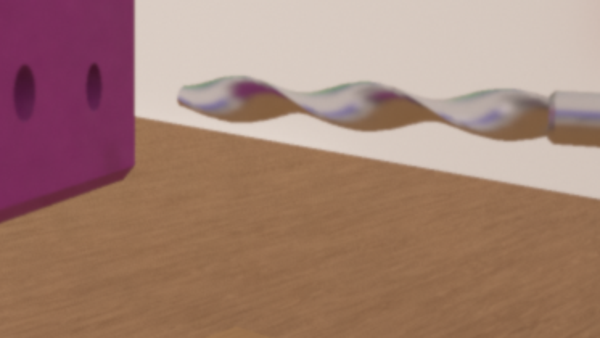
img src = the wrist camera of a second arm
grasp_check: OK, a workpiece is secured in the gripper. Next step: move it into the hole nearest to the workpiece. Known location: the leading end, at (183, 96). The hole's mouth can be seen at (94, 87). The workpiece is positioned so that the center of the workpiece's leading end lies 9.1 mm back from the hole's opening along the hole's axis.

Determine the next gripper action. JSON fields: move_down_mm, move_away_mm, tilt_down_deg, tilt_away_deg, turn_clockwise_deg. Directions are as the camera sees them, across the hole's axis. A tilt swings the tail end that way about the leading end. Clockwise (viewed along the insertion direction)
{"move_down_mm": -0.7, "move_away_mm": -0.8, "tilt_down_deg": -2, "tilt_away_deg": 2, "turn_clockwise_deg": 0}
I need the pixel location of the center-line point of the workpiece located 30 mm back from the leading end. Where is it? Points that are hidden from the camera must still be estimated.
(518, 115)
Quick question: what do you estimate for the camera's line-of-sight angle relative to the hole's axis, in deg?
72°
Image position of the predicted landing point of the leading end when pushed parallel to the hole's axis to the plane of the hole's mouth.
(96, 94)
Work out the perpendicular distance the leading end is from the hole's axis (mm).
1 mm
